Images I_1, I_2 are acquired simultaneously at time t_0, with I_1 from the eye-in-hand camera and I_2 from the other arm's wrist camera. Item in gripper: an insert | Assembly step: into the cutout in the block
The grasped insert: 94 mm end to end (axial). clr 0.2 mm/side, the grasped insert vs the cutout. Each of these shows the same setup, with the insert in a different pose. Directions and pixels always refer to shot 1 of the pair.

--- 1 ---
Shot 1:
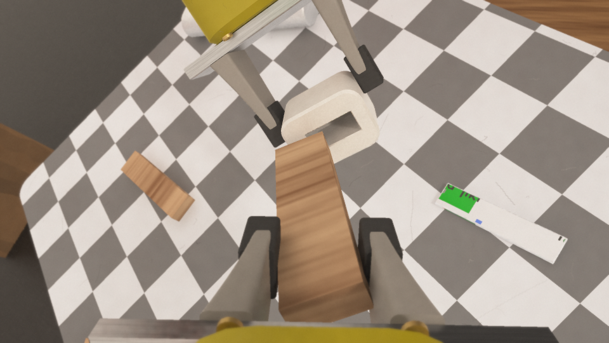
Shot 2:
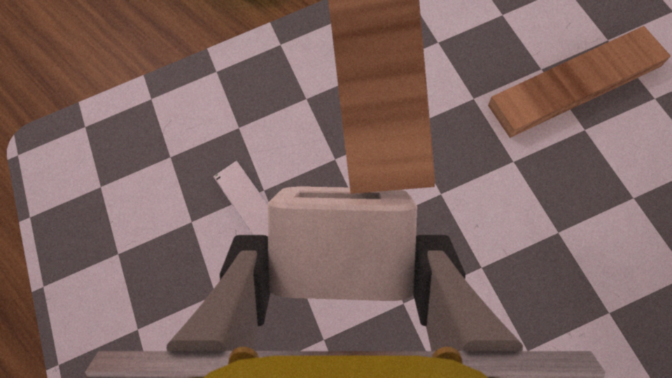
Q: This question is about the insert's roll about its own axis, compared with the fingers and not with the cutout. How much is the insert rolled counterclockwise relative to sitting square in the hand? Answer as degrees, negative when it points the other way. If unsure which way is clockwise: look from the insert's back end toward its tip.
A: 22

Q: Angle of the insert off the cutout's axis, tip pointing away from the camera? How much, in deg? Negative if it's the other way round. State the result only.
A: 4
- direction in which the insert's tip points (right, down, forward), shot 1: [-0.07, -0.47, 0.88]

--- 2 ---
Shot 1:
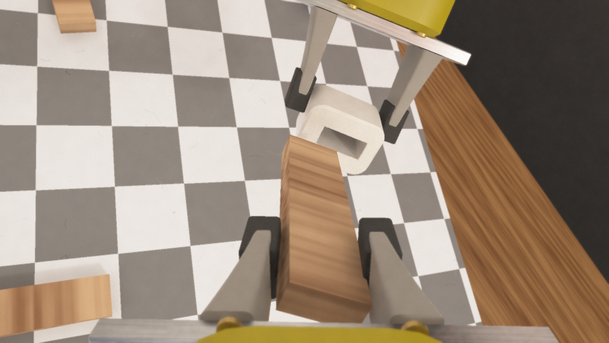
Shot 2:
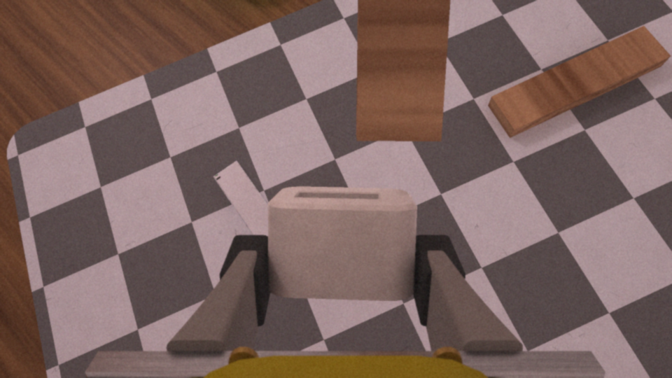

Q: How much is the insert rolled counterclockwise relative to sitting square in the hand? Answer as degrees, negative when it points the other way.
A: -22

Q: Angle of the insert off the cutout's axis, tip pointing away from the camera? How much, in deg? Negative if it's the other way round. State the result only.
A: 7
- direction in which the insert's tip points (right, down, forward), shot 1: [-0.03, -0.46, 0.89]

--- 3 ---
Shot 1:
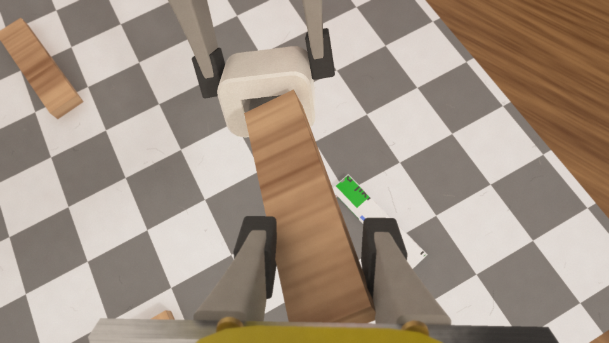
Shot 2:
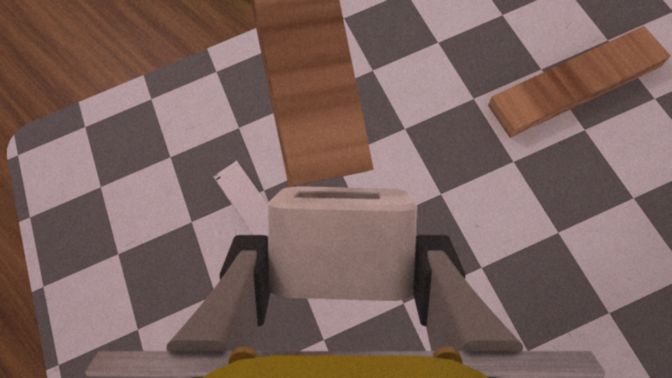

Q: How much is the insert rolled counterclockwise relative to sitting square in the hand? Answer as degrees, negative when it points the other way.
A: 21

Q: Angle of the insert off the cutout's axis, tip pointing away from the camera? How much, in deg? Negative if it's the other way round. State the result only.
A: -4
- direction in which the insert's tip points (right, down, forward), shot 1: [-0.23, -0.71, 0.67]

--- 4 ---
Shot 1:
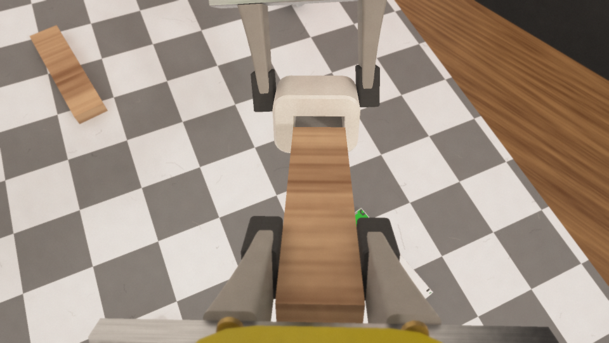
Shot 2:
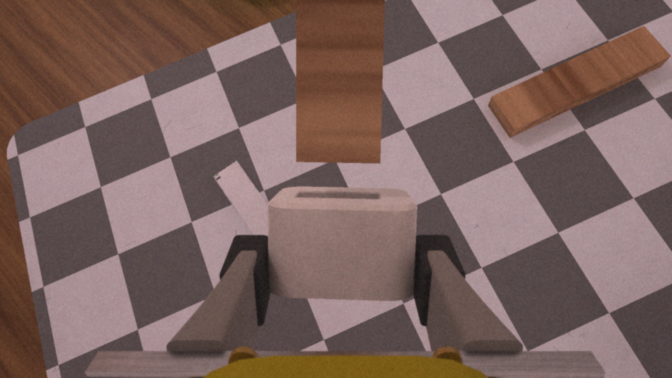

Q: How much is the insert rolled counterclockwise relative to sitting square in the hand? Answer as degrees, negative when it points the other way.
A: 0

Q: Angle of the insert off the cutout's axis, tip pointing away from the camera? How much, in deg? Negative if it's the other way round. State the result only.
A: 0
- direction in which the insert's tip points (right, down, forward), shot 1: [0.03, -0.55, 0.83]

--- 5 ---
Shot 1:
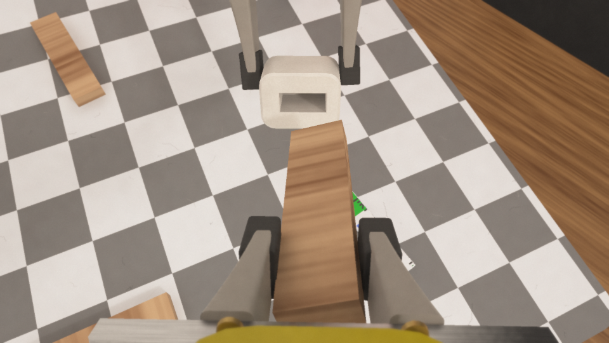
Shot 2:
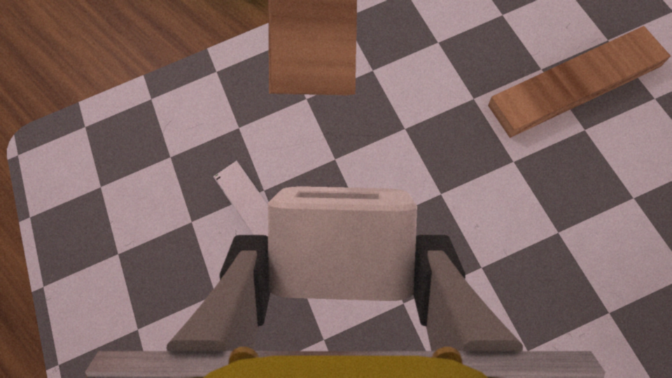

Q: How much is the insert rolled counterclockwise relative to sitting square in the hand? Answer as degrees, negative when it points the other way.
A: 15

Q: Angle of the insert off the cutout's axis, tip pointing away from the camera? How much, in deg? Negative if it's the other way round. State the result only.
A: 0
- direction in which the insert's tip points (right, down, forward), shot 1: [0.03, -0.57, 0.82]
